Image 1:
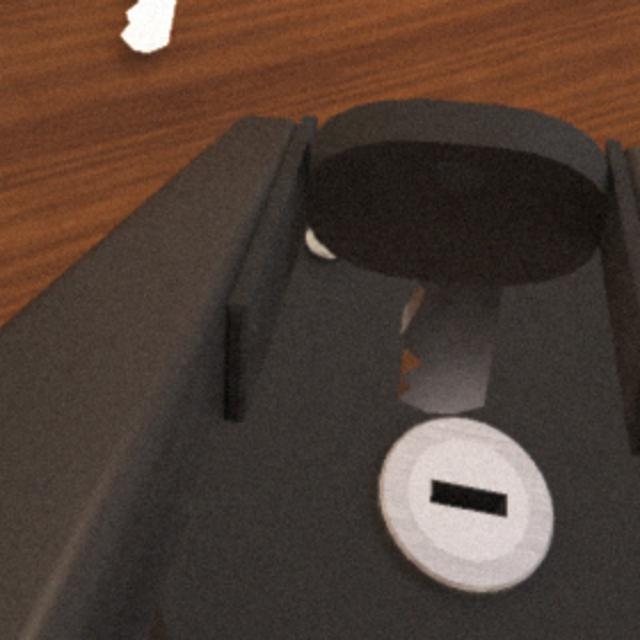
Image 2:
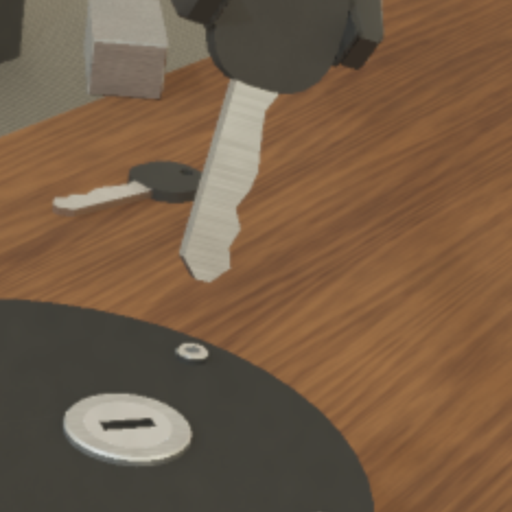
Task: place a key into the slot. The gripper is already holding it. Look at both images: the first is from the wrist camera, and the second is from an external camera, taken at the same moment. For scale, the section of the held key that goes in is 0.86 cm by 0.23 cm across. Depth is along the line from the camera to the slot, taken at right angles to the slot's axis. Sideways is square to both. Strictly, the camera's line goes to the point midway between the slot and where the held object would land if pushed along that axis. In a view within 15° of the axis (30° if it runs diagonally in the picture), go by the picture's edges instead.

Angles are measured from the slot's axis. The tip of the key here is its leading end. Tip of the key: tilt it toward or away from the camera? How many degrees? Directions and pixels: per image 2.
Away, 19°
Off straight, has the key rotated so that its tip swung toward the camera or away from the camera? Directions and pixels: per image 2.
Toward the camera
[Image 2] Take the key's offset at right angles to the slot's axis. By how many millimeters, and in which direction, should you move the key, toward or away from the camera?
8 mm toward the camera
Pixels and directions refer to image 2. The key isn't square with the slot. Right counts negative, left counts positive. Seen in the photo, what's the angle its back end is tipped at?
-8°
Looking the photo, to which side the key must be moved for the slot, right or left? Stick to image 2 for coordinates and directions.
Left
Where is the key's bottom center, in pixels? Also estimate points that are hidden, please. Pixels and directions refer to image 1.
[439, 401]
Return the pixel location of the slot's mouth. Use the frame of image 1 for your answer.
[468, 498]
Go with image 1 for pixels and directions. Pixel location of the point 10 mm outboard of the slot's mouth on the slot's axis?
[497, 453]
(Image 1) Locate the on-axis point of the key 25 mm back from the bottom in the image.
[448, 296]
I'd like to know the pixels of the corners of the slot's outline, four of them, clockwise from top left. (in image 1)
[430, 478], [507, 494], [507, 518], [429, 502]
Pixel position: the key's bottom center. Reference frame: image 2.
[199, 279]
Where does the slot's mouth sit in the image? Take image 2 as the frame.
[127, 424]
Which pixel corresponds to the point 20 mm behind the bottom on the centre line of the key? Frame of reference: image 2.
[235, 158]
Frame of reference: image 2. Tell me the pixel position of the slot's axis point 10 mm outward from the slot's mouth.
[134, 371]
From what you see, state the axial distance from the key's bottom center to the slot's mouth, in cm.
2.4
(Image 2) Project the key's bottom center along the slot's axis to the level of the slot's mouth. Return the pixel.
[180, 406]
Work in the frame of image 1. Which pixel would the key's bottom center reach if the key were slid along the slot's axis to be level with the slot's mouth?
[374, 517]
